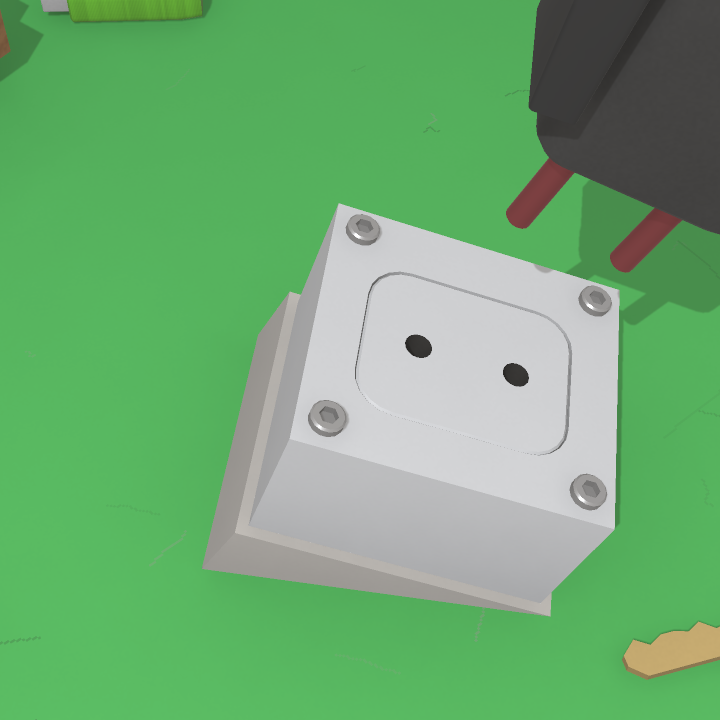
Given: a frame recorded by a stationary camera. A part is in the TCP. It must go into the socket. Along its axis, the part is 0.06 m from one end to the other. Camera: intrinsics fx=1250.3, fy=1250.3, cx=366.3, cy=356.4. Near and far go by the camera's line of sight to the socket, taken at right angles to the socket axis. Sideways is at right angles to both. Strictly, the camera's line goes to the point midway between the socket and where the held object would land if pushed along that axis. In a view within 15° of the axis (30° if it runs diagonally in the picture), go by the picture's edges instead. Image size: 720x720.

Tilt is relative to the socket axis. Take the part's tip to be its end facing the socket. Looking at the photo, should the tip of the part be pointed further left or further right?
It should be pointed further right.
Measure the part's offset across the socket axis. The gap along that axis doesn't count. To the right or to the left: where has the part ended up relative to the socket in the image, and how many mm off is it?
To the right, 3 mm
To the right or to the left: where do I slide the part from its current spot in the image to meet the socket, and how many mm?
To the left, 3 mm
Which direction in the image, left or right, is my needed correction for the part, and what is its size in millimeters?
Left, 3 mm
